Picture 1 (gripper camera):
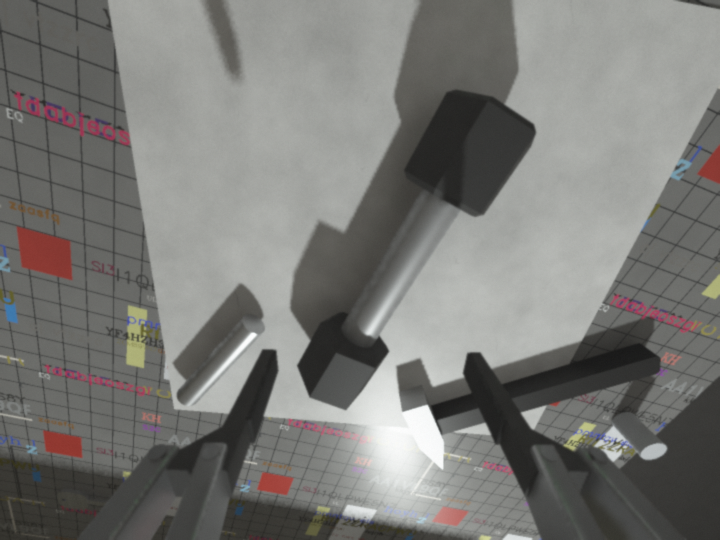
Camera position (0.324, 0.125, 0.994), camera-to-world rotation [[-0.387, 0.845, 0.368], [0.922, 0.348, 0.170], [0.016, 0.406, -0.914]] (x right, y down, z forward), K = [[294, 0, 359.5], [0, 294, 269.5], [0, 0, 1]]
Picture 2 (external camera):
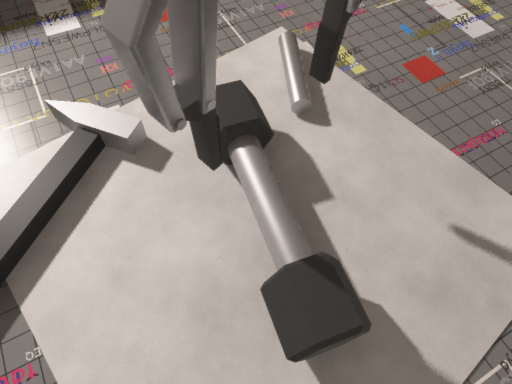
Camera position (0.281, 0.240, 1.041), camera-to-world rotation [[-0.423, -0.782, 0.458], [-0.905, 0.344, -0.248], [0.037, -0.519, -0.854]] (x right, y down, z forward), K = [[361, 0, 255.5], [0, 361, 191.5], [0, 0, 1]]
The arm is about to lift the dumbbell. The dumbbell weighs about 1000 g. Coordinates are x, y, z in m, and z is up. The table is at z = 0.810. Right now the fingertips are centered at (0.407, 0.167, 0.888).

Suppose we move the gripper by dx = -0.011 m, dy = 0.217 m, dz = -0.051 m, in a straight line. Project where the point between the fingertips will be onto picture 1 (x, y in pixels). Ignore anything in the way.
(648, 390)

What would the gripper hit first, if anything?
Nothing

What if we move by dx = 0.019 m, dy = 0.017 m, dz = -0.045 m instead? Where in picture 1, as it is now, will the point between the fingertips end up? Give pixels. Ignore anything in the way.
(380, 341)

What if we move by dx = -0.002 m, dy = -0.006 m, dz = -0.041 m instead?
(360, 306)
